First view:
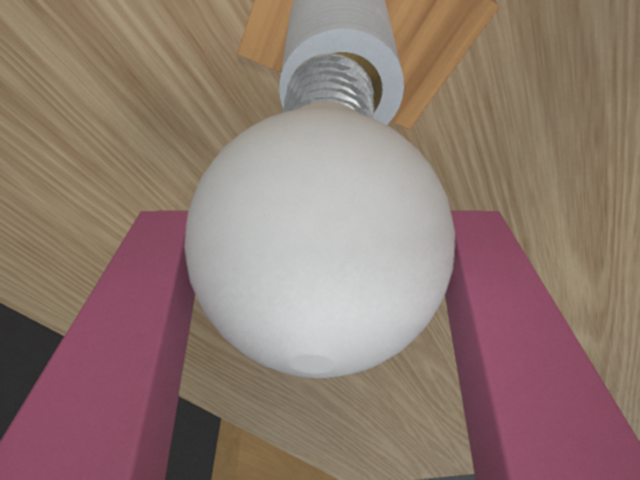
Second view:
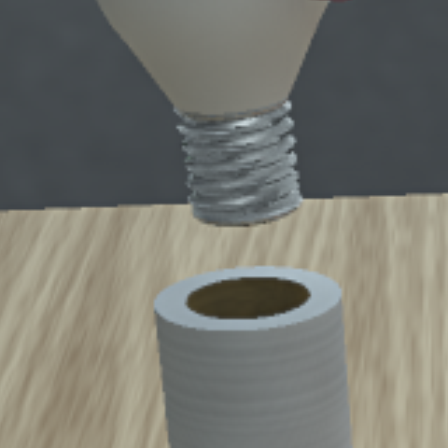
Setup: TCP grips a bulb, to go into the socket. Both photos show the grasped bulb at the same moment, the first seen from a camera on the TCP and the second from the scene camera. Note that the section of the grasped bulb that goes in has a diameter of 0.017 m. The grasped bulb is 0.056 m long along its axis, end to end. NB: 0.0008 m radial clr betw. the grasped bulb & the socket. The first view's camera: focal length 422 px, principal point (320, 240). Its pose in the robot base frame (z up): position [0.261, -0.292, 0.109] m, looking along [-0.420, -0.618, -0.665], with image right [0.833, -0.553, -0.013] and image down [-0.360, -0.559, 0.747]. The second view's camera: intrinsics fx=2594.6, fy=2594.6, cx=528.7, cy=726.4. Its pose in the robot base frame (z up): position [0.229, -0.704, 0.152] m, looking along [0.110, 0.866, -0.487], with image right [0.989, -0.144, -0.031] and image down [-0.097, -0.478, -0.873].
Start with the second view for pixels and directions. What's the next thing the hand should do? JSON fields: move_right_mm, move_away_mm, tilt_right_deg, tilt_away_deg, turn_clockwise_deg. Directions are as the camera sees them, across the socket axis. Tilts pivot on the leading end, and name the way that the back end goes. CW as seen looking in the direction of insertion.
{"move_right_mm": -1.0, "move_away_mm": -6.7, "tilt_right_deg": 3, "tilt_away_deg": 0, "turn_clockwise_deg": 0}

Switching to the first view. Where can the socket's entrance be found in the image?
(341, 92)

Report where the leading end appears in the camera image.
(329, 93)

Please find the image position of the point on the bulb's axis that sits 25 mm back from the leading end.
(324, 178)

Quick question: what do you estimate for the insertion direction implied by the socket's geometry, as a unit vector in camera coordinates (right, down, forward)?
[0.01, -0.75, 0.66]

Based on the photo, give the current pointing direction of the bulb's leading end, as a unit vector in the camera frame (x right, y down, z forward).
[0.05, -0.77, 0.64]

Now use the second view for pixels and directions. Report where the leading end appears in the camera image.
(247, 209)

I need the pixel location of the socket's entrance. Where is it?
(248, 297)

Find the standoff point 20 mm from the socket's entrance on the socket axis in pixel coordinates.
(236, 165)

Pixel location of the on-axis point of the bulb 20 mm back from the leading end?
(229, 76)

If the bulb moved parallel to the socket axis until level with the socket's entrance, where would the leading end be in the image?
(253, 282)

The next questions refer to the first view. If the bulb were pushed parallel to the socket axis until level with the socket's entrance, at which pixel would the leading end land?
(329, 66)
